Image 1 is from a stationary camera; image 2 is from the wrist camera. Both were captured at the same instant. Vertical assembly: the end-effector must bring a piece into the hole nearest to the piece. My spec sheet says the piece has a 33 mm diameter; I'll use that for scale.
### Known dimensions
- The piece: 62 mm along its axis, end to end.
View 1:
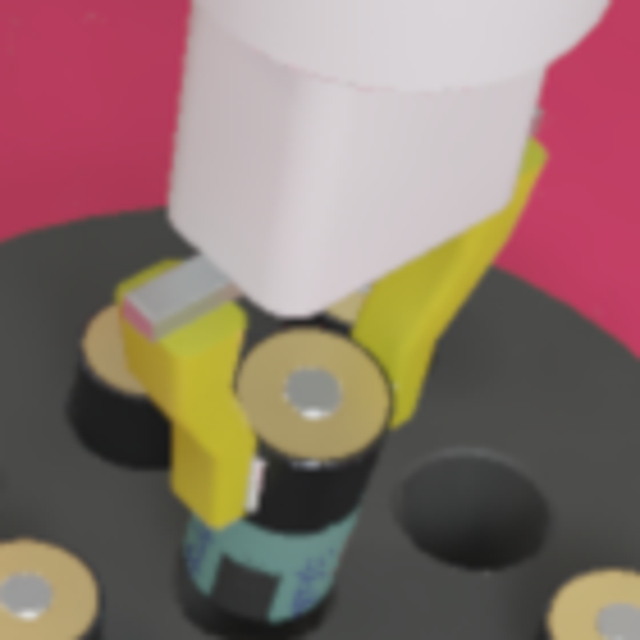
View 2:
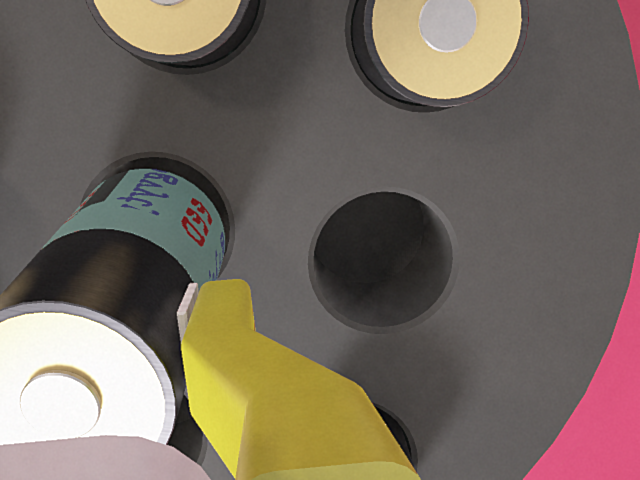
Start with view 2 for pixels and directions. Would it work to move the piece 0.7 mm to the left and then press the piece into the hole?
Not yet. Swing the piece's rear end 10 degrees toward the top of the picture, pivoting on its tip. Then make that move, and slide it straight in.
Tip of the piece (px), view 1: x=260, y=553
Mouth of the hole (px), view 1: x=253, y=582
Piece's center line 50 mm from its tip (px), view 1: x=302, y=425
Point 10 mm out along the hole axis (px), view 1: x=258, y=552
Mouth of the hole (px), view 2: x=156, y=229
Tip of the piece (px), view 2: x=152, y=238
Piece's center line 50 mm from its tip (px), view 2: x=85, y=360
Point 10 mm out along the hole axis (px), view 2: x=148, y=239
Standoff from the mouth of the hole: 9.2 mm
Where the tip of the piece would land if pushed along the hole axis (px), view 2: x=159, y=229
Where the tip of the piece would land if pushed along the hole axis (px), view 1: x=256, y=580
